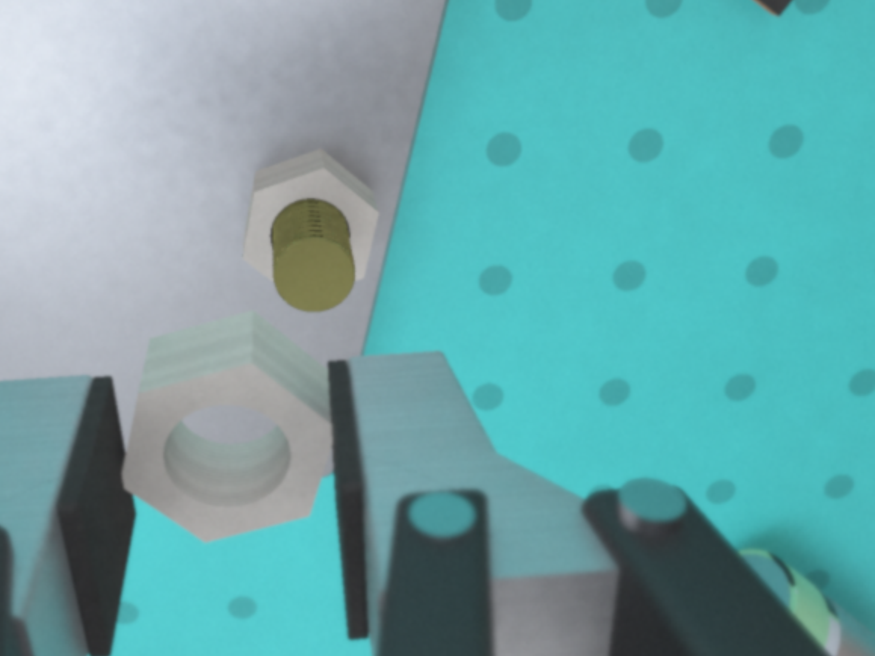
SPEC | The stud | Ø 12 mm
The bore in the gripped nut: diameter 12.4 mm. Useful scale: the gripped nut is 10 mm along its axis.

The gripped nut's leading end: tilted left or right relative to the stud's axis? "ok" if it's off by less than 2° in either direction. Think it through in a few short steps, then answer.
Leading end at (231, 397)
10 mm back along its center line: (227, 456)
If it were straight, that would be at (227, 451)
The difference has a component of 0.2 px left
At about 10.3 px/mm, that's 0.2 / 10.3 = 0.0 mm
Its back end leans asin(0.0 / 10) = 0° that way
Final answer: ok
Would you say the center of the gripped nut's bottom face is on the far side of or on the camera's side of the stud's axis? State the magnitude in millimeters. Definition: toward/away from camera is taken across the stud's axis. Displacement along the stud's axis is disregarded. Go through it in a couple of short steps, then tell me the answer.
Leading end at (231, 397), stud at (314, 276)
Gap along the axis ≈ 33.6 mm
Pushed straight on, it lands at (239, 269)
Its miss has a component of 8.9 px towards the camera
Scale that way ≈ 6.56 px/mm
Offset = 8.9 / 6.56 = 1.4 mm
Final answer: camera's side, 1.4 mm
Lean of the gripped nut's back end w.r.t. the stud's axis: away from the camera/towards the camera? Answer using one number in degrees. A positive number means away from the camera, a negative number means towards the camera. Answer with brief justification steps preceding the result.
If it were straight, the gripped nut would be seen about 32° from end-on
It's seen about 35° from end-on
Its back end leans 35 - 32 = 3° away from the camera, so its leading end points towards the camera
Final answer: 3
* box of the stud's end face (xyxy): [273, 238, 355, 313]
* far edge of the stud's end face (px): (314, 313)
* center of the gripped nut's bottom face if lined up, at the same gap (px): (328, 405)
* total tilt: 3°
